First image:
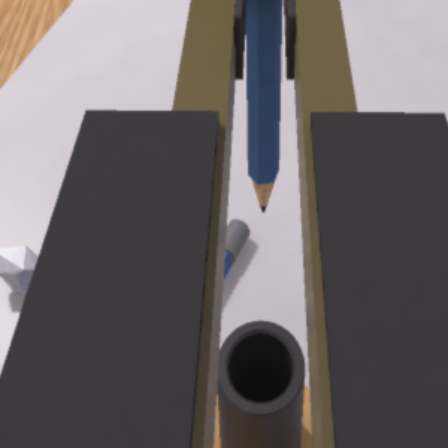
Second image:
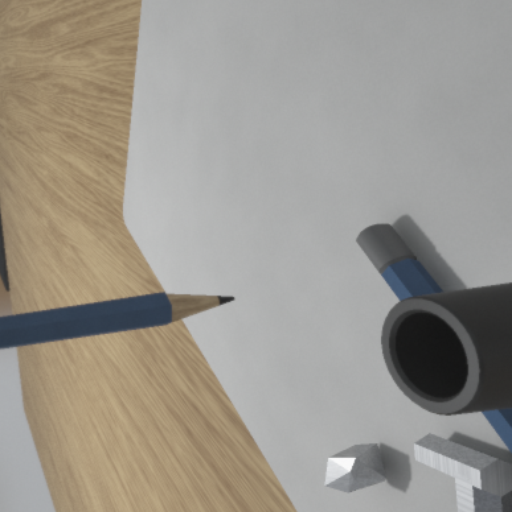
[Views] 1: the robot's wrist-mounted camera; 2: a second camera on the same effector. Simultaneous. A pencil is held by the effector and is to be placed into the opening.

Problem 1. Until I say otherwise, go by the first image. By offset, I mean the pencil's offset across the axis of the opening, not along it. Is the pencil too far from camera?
Yes
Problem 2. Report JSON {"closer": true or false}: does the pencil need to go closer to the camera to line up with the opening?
{"closer": true}
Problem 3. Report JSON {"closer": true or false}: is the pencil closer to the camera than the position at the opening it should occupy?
{"closer": false}
